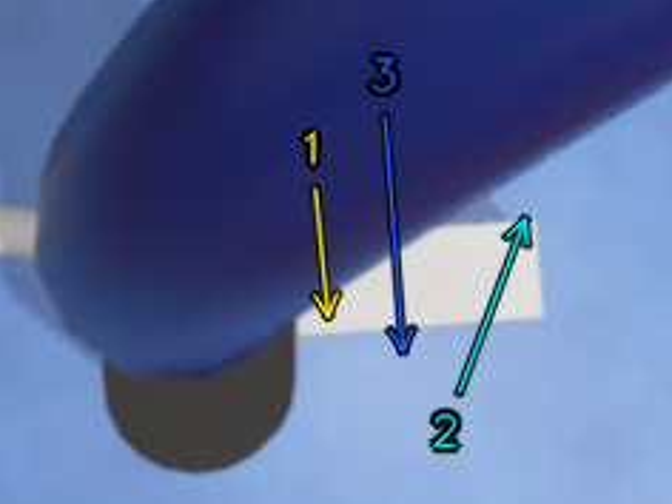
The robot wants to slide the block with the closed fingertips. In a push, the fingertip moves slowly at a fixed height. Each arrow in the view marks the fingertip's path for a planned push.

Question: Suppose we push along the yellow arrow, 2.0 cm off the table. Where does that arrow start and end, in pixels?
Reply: From [315, 188] to [328, 316]

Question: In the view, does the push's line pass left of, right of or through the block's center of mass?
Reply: Left of it

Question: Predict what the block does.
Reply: It slides, and turns counterclockwise by about 45° (seen from above).
